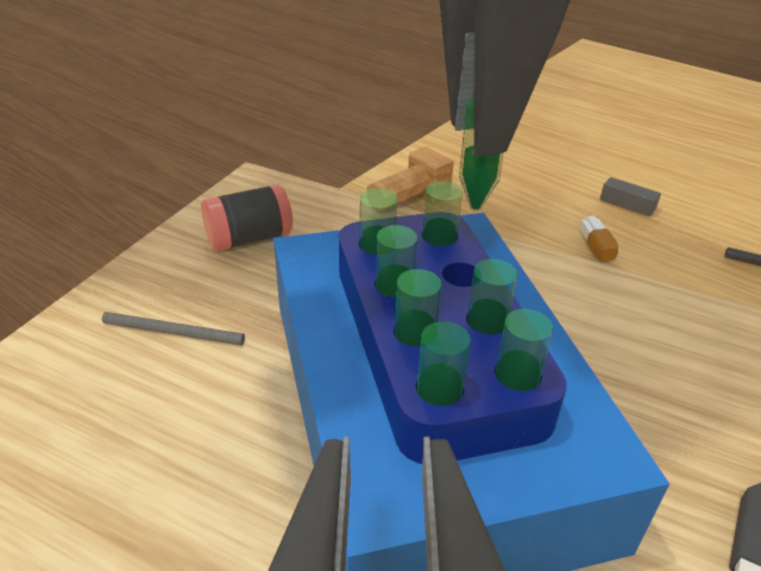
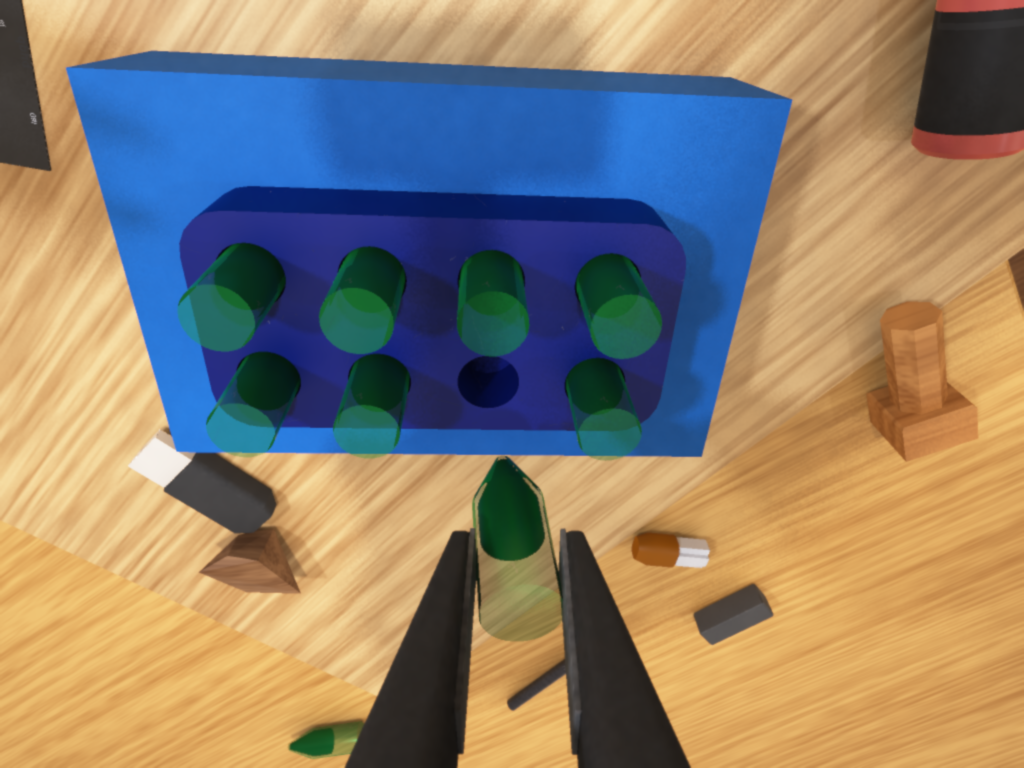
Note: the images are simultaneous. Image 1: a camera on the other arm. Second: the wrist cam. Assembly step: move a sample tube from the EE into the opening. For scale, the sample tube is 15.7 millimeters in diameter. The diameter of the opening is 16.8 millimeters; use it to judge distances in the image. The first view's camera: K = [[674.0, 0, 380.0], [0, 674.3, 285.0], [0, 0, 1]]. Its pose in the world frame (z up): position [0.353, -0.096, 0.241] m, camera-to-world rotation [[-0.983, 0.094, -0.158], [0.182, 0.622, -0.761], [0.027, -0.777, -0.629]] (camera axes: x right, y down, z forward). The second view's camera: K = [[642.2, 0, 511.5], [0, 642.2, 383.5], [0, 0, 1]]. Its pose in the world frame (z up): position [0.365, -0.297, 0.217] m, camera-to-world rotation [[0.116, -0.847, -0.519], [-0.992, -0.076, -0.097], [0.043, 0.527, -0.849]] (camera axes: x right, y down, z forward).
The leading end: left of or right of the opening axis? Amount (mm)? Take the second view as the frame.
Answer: right, 2.9 mm
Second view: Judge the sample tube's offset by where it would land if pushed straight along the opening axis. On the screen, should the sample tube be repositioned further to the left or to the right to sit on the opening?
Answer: It should be repositioned further to the left.
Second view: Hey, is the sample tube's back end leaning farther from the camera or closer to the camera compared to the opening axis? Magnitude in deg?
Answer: farther, 1°
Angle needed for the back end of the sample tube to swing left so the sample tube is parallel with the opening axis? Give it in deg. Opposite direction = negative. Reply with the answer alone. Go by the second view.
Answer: 3
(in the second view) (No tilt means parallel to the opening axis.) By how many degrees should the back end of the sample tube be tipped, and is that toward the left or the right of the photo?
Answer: 3°, toward the left.
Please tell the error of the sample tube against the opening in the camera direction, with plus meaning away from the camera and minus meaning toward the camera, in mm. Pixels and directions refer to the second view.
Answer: +3.8 mm
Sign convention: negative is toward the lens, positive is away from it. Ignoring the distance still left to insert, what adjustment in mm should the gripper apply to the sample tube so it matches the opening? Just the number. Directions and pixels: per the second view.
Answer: -3.8
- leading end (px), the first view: (475, 209)
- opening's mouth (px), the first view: (461, 274)
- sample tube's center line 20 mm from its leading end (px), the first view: (481, 163)
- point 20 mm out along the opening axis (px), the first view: (467, 235)
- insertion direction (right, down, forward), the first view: [-0.03, 0.78, 0.63]
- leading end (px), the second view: (502, 462)
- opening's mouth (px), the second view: (488, 382)
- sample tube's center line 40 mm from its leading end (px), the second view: (520, 601)
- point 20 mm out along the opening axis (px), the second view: (489, 425)
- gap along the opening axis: 29.8 mm
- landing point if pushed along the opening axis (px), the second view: (499, 393)
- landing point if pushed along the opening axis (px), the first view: (467, 268)
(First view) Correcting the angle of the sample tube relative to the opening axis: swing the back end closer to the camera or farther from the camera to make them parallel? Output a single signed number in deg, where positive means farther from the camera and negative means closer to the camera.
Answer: -3
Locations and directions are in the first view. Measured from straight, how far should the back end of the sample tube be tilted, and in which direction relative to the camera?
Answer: 3°, toward the camera
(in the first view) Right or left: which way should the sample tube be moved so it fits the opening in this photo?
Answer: left
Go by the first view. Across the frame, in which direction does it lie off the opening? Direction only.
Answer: right
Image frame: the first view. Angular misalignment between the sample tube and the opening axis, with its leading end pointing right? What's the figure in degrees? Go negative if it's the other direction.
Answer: 1
